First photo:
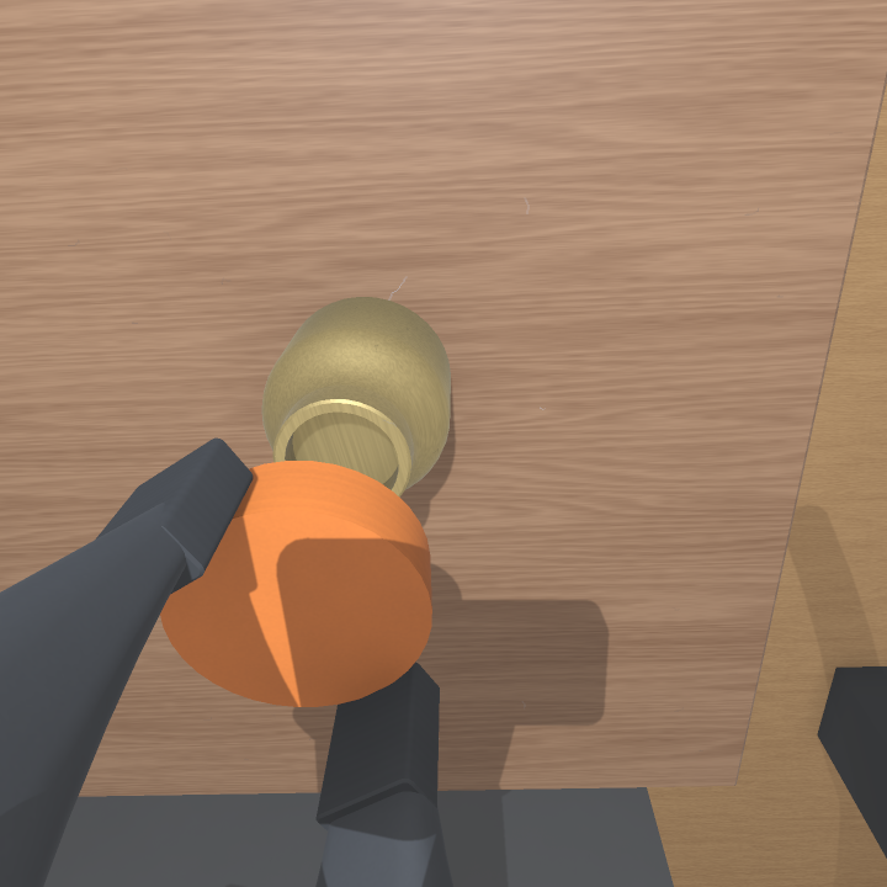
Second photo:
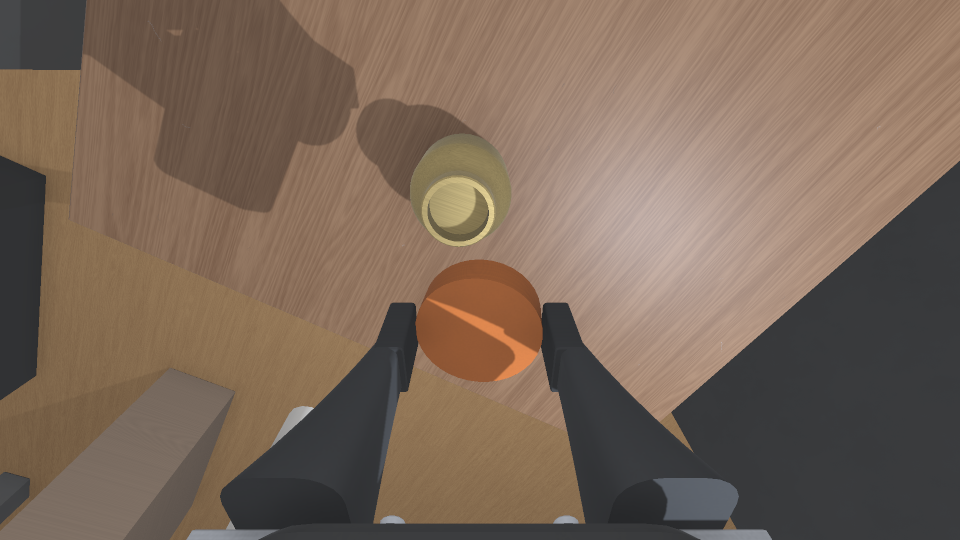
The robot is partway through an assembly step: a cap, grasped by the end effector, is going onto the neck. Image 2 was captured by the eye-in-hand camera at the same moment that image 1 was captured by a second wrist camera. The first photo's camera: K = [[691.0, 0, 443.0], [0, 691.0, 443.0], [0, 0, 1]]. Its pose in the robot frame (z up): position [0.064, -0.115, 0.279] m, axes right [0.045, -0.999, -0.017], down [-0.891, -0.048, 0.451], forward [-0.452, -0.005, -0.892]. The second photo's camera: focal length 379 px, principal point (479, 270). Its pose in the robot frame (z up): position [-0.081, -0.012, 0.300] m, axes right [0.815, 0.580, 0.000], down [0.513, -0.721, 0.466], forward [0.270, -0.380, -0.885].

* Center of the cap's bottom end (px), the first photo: (308, 562)
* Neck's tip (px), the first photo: (341, 464)
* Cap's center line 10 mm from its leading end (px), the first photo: (302, 595)
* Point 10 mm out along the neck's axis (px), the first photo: (337, 479)
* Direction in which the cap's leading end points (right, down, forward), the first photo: [-0.04, -0.52, 0.85]
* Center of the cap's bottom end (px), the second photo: (481, 311)
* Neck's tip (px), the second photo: (458, 213)
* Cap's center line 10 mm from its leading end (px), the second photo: (479, 324)
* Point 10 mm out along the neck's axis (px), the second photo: (457, 218)
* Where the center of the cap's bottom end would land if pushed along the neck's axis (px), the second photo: (481, 238)
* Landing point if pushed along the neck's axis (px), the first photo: (358, 406)
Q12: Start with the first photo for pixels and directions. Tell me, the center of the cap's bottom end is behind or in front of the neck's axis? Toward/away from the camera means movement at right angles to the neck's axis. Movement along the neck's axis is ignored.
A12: In front
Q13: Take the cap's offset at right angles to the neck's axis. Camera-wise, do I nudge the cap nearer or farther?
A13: farther
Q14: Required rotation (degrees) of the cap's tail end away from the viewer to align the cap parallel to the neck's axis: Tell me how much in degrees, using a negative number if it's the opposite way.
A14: -3
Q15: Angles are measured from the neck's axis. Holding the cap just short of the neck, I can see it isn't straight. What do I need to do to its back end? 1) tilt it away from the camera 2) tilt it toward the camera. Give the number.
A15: 2
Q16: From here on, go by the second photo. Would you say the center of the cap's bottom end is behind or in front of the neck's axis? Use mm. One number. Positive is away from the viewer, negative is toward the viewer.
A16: 15.9
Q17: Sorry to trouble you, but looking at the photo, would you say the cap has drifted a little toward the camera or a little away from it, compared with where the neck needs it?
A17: away
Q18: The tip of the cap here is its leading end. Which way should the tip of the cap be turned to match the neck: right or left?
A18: Left
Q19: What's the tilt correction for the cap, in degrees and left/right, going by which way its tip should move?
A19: 5° left
